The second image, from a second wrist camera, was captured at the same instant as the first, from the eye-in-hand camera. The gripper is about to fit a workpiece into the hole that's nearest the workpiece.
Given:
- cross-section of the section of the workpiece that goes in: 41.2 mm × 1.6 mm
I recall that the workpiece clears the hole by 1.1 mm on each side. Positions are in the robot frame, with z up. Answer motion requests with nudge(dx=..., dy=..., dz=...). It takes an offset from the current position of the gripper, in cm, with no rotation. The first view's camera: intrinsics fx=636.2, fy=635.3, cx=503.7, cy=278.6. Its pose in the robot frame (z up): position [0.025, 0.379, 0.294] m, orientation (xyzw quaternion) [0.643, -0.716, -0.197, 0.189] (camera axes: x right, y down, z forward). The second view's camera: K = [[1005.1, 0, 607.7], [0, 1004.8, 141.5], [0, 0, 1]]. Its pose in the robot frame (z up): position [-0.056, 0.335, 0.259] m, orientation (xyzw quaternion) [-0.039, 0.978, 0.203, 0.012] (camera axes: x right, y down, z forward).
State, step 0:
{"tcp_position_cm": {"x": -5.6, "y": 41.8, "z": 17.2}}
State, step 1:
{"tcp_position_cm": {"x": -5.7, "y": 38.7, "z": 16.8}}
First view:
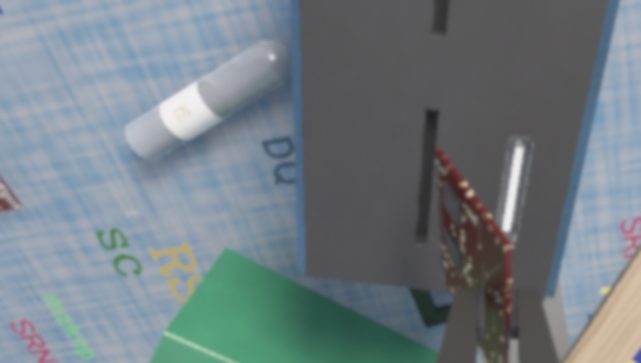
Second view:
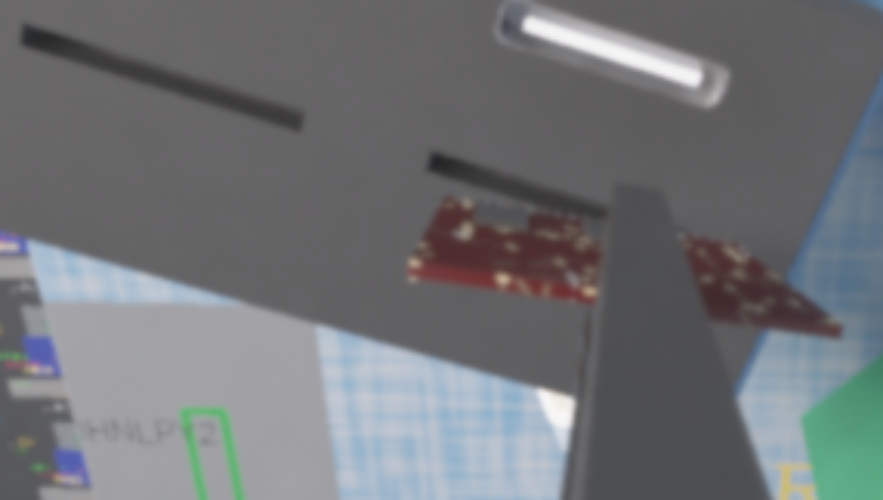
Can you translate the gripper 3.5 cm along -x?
nudge(dx=-3.5, dy=0.0, dz=0.0)
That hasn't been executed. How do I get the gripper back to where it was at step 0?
nudge(dx=0.1, dy=3.1, dz=0.4)
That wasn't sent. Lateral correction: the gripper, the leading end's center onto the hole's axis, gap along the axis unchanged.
nudge(dx=0.5, dy=0.5, dz=0.0)
